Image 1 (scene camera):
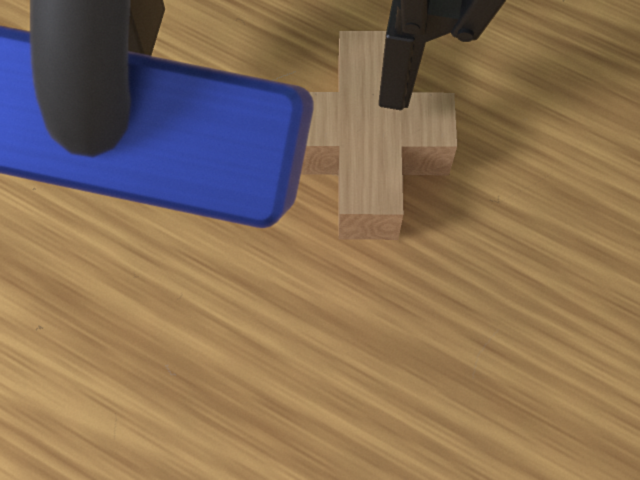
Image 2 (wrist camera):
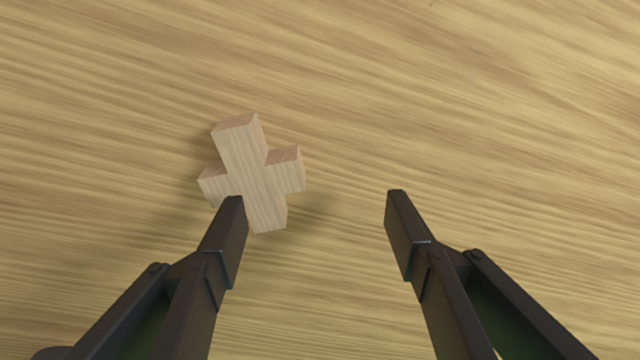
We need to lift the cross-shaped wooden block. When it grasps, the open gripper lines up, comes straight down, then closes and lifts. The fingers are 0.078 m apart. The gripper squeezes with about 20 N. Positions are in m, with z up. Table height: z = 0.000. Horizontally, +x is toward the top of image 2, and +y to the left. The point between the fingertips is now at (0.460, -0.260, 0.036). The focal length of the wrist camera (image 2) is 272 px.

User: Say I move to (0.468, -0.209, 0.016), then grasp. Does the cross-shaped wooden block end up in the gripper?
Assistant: No.
